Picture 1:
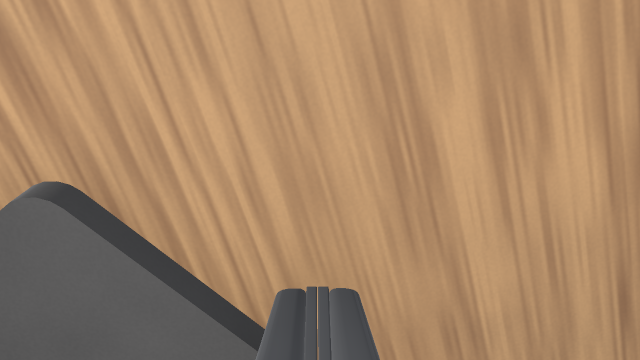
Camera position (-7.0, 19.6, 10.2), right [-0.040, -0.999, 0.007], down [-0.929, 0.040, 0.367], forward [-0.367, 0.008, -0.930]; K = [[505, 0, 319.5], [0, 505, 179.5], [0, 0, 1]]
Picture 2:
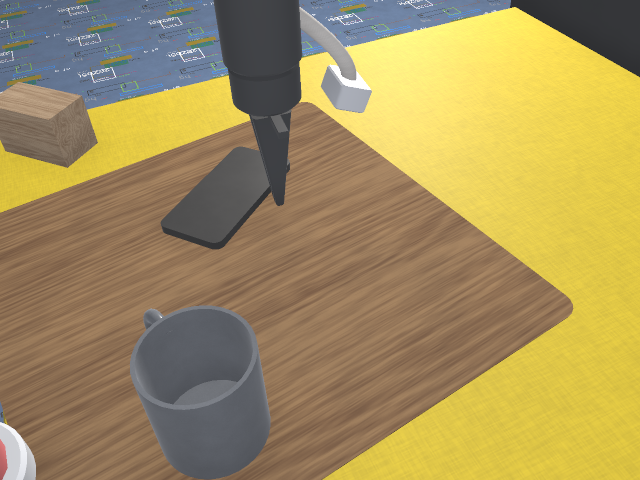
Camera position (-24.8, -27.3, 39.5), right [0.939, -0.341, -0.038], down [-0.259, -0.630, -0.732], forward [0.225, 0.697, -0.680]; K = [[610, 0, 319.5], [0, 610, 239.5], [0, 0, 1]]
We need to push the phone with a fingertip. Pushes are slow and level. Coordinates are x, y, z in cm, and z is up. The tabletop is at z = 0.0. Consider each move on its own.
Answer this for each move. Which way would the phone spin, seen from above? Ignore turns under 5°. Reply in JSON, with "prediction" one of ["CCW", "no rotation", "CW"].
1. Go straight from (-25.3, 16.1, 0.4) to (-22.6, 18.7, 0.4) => {"prediction": "no rotation"}
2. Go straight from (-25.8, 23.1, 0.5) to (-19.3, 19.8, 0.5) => {"prediction": "CCW"}
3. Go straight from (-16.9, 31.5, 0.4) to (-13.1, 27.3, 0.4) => {"prediction": "CW"}
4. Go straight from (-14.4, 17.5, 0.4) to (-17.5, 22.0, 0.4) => {"prediction": "no rotation"}
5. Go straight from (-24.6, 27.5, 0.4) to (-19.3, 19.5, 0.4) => {"prediction": "CCW"}
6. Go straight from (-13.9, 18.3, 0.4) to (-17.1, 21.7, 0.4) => {"prediction": "no rotation"}
